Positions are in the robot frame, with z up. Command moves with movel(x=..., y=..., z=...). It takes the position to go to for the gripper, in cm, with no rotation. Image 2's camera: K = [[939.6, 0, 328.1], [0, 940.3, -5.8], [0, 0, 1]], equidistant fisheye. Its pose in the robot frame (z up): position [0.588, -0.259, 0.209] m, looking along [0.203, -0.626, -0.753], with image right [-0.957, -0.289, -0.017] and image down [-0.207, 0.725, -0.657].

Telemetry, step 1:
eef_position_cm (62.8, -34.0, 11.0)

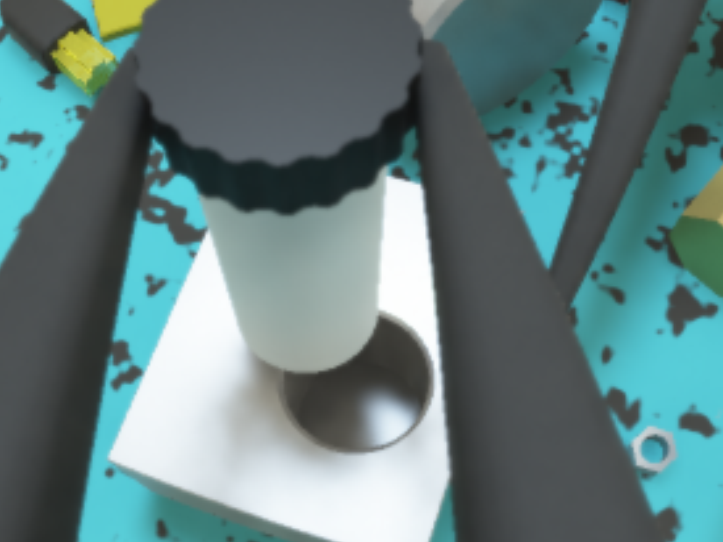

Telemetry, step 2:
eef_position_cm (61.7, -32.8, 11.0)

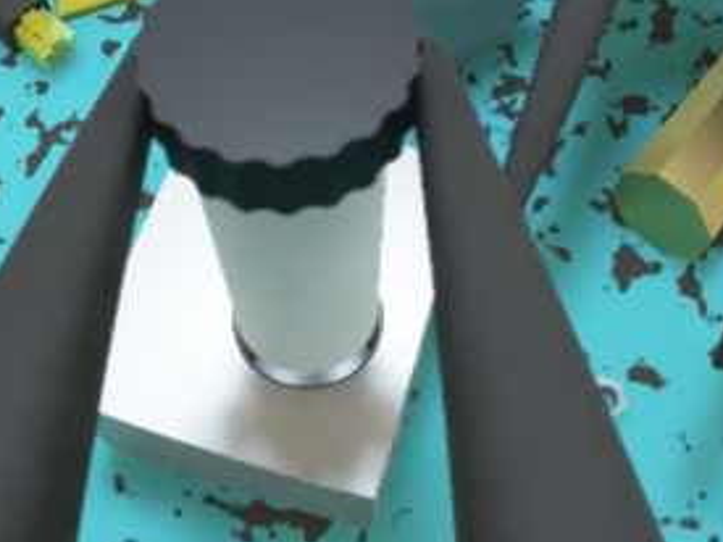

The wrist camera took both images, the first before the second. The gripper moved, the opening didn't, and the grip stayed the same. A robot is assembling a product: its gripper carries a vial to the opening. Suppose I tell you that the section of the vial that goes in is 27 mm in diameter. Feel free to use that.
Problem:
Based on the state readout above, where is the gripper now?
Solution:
(61.7, -32.8, 11.0)
